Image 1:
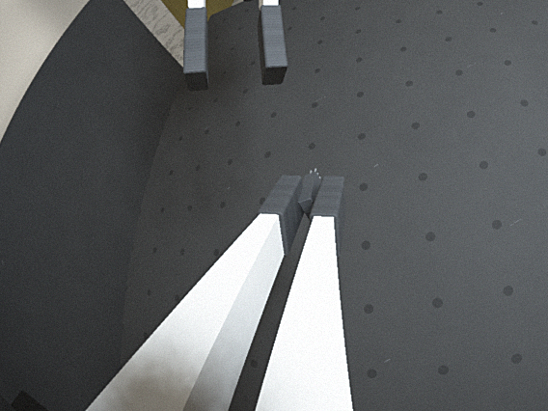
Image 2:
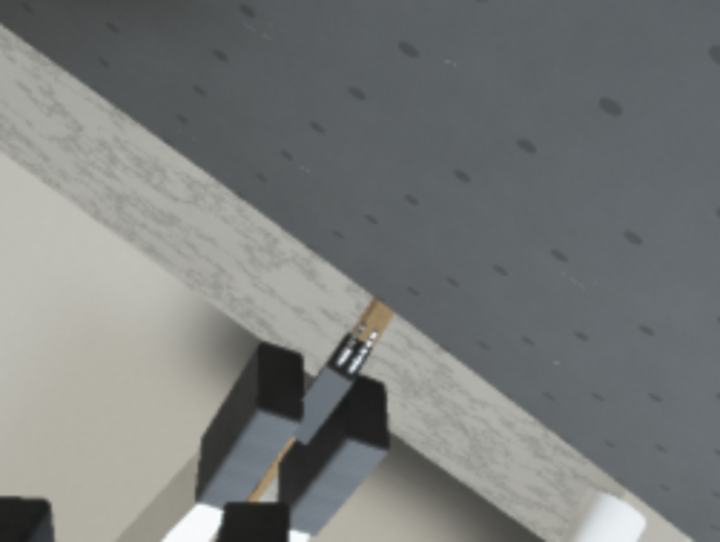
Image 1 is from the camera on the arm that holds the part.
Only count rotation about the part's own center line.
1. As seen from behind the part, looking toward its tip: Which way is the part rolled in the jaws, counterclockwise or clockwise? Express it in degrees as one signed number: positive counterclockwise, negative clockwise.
22

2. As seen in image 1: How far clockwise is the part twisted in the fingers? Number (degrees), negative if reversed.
-22

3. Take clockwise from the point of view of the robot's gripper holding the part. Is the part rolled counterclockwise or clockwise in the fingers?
counterclockwise
